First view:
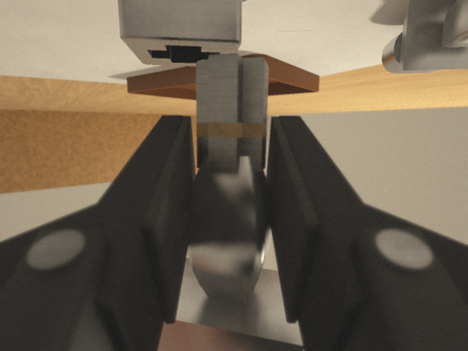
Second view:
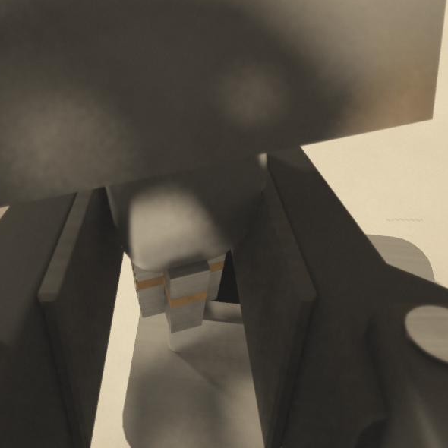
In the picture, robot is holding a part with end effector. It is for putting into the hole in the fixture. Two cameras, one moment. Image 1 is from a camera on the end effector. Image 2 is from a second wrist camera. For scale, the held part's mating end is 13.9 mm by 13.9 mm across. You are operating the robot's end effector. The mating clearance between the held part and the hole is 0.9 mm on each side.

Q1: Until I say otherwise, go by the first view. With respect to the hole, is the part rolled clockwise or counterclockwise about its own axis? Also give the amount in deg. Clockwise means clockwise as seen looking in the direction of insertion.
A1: 22 degrees counterclockwise
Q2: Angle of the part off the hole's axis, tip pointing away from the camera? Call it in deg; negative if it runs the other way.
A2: 0
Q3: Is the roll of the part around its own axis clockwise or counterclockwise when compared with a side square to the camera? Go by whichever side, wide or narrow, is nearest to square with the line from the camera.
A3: counterclockwise
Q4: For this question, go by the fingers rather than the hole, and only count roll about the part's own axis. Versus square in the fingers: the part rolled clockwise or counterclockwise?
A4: counterclockwise
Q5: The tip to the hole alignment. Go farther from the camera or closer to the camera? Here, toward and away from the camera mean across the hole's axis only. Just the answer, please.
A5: farther
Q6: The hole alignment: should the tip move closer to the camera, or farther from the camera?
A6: farther
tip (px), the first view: x=232, y=62
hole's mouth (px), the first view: x=185, y=55
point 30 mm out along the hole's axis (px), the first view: x=188, y=183
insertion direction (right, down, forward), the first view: [0.00, -0.99, -0.17]
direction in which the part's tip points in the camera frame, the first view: [0.01, -0.99, -0.17]
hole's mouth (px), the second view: x=230, y=266
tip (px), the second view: x=175, y=295
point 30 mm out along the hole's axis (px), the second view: x=251, y=168
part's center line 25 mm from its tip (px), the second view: x=177, y=220
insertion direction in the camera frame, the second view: [-0.01, 0.56, 0.83]
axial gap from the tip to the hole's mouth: 3.1 mm
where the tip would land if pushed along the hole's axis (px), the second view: x=175, y=302
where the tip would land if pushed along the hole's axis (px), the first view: x=233, y=46
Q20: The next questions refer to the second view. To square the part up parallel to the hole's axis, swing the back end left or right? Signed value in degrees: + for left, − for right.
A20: +1
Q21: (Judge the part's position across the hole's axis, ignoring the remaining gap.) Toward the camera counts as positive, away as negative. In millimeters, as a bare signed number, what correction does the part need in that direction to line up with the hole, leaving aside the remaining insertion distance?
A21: -9.0
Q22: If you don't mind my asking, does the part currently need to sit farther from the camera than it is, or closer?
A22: farther
